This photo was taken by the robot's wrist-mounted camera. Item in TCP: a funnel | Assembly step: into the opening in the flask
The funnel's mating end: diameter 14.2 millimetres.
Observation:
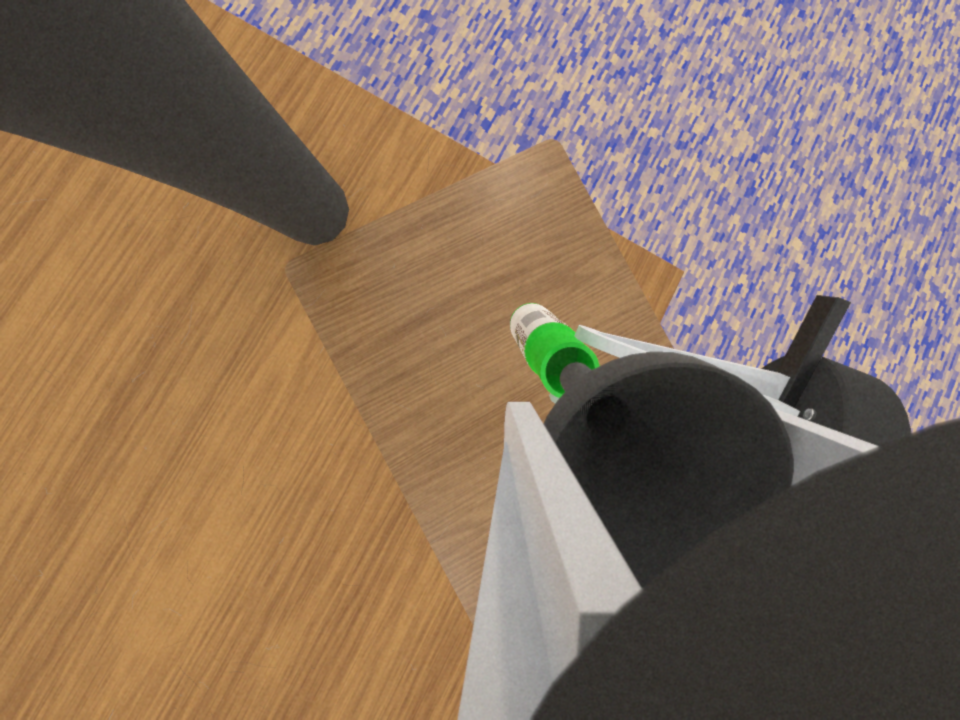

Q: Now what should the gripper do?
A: It's lined up and straight, so slide it straight in.

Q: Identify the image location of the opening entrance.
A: (570, 371)

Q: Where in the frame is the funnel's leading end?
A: (575, 378)

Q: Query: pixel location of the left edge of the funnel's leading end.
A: (560, 378)

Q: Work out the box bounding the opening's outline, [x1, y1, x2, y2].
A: [545, 347, 594, 395]

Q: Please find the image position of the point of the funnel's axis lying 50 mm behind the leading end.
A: (617, 427)

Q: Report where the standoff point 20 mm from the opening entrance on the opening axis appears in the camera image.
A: (582, 385)

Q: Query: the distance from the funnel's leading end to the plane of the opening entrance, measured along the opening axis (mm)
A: 10 mm

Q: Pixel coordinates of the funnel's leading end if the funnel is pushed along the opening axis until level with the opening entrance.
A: (570, 371)

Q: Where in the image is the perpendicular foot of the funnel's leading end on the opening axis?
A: (575, 378)
